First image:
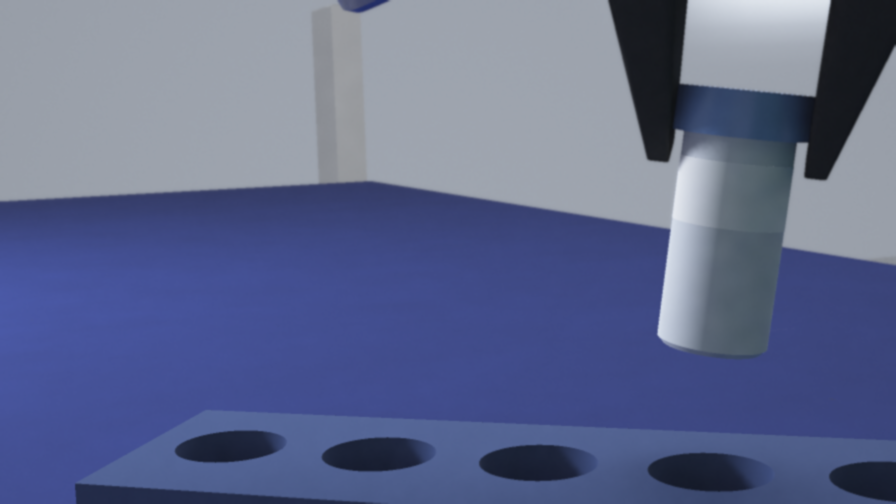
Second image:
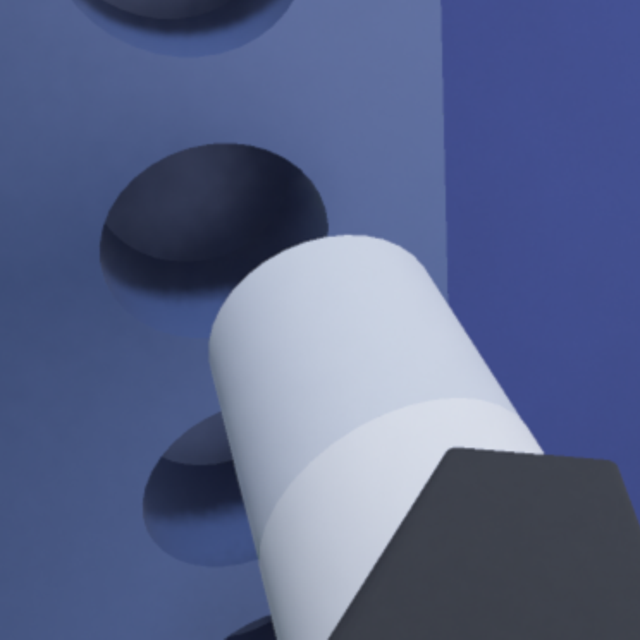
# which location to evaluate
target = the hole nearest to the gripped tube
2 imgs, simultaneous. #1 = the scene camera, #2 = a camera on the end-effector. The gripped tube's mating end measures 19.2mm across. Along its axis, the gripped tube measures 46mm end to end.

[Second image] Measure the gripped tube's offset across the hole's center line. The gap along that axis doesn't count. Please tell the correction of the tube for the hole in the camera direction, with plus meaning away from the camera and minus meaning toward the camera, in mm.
-1 mm
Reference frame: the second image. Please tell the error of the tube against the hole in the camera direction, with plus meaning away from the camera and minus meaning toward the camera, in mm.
+1 mm
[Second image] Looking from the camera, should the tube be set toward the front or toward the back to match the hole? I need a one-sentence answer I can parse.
It should be set toward the front.
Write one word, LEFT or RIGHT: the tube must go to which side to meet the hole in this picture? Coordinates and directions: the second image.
LEFT
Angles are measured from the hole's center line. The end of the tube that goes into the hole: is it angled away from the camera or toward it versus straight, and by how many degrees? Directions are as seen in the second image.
Toward the camera, 7°
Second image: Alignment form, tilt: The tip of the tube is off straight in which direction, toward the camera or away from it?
The tip is off straight by 7° toward the camera.
